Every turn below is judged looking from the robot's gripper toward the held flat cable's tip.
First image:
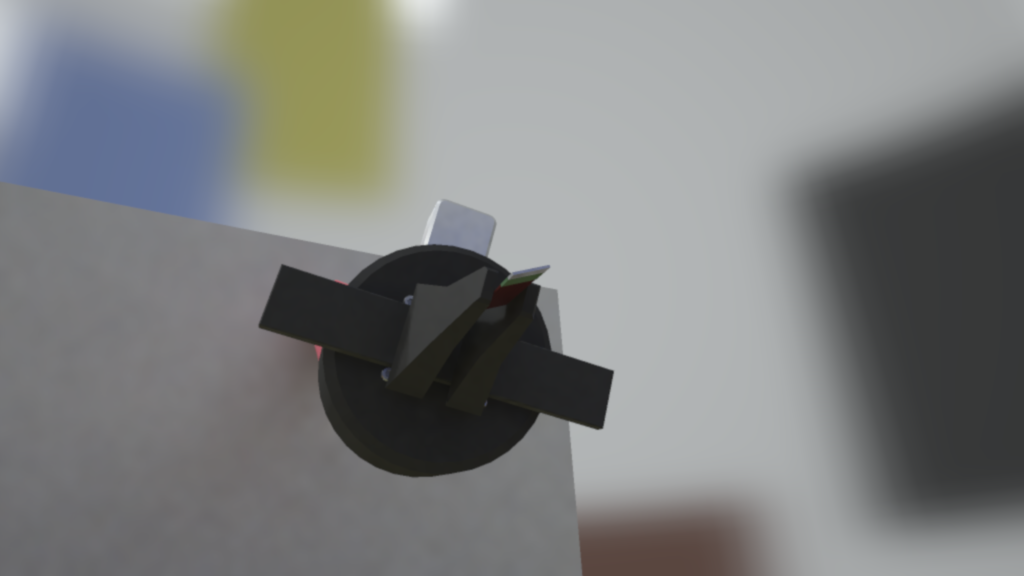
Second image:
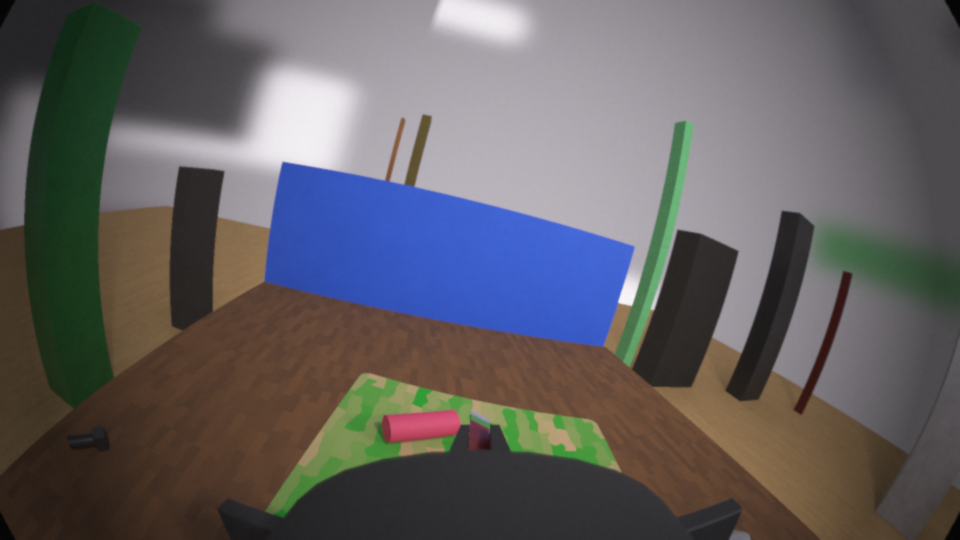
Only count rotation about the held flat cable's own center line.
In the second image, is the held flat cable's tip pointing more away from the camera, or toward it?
Away
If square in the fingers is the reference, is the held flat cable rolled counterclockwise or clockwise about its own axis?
Clockwise
